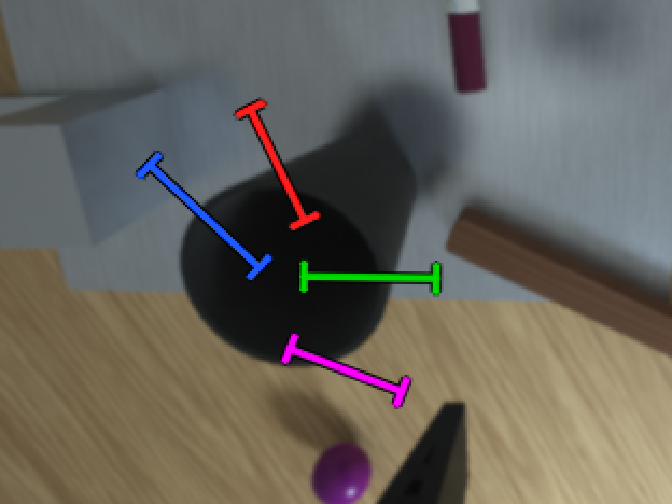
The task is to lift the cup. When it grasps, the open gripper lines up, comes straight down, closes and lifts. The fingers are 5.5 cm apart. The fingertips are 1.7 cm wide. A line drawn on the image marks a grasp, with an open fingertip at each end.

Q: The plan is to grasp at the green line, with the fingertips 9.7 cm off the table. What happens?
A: It's held firmly, and lifts cleanly.
